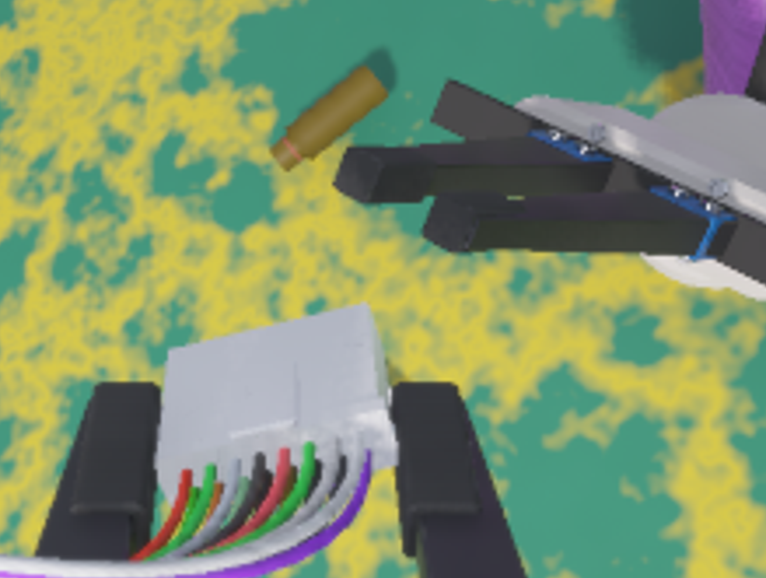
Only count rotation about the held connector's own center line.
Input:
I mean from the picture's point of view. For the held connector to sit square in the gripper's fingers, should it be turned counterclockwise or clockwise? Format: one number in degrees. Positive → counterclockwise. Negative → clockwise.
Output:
-17
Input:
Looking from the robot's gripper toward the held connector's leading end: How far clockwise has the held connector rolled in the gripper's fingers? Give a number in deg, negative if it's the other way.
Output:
-17
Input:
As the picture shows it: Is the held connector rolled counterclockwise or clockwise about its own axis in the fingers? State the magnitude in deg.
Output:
17 degrees counterclockwise
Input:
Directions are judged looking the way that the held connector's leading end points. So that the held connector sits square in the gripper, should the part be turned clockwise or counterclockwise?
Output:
clockwise
